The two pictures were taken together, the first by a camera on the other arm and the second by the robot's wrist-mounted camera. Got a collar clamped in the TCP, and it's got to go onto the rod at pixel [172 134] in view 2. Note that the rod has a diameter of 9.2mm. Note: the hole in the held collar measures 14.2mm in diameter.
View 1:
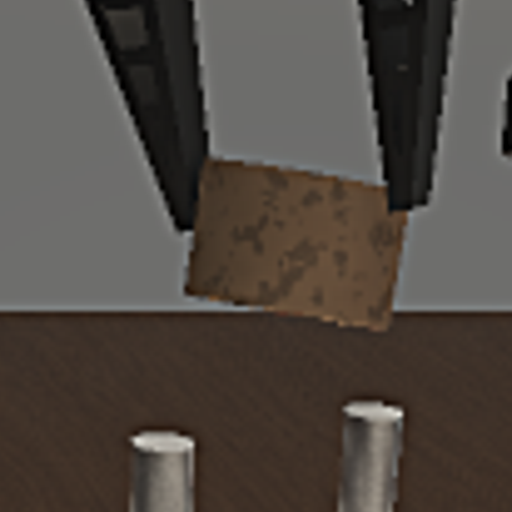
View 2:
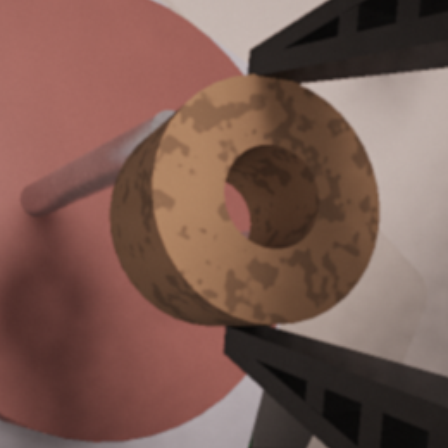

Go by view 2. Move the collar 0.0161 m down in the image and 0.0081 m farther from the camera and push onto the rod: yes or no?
No. That move goes the wrong way. Tilt the collar's back end 4° down in the image and 11° farther from the camera, pivoting on its leading end. Shift the collar 0.0161 m up in the image and 0.0081 m farther from the camera. Then push it straight on.
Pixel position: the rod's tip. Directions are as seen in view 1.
(374, 411)
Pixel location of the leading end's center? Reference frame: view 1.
(286, 311)
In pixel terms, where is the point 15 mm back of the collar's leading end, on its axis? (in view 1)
(301, 217)
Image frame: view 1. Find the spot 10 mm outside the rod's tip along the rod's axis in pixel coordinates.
(380, 350)
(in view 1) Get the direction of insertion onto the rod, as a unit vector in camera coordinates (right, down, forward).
[-0.08, 0.92, 0.39]
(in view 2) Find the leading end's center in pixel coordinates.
(210, 220)
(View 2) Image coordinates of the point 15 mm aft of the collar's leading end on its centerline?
(251, 204)
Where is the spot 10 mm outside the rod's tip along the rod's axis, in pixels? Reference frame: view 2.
(203, 119)
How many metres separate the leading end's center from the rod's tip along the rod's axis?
0.0128 m
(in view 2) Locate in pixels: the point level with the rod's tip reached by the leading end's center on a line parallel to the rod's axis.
(169, 231)
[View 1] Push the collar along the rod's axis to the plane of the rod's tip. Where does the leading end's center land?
(280, 389)
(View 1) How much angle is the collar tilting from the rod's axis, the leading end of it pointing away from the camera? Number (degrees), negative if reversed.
-11
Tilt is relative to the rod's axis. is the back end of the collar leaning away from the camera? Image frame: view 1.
yes
